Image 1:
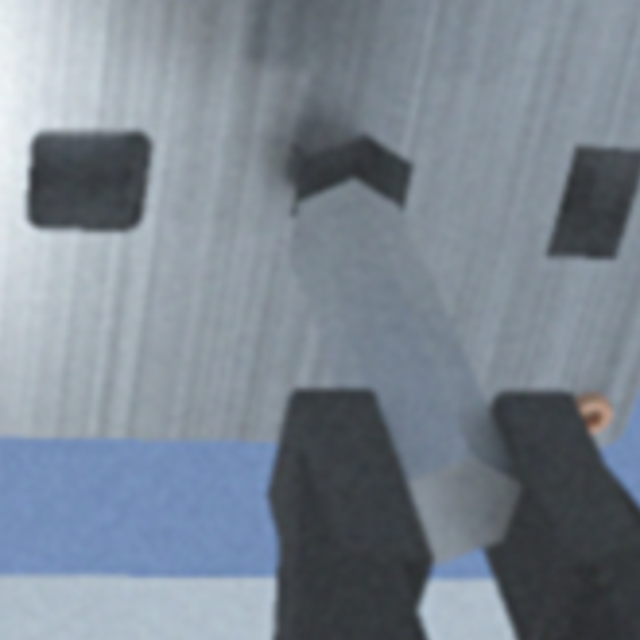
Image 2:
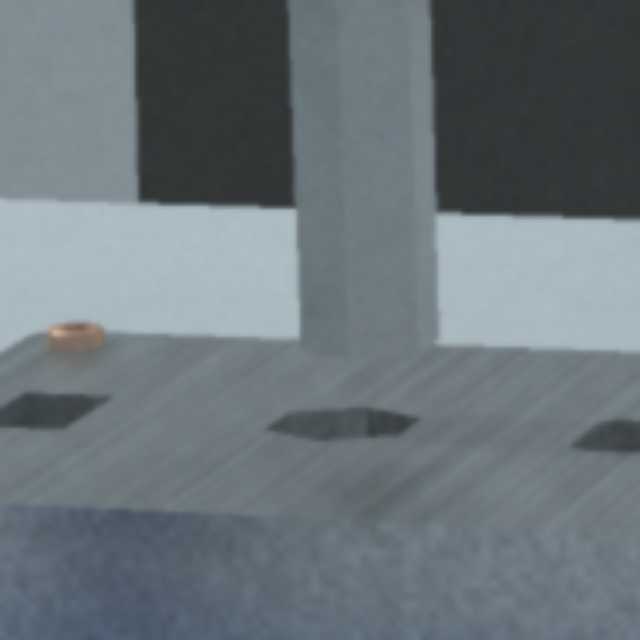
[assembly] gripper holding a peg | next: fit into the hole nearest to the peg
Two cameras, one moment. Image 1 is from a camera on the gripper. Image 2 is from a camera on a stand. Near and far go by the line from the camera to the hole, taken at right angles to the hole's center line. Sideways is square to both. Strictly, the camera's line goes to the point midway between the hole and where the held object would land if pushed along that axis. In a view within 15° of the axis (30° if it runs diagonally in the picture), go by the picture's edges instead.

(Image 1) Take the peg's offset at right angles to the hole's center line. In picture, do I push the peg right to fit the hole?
Yes
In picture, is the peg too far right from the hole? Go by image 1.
No
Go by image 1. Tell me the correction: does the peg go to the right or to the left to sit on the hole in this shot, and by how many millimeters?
To the right, 2.2 millimeters
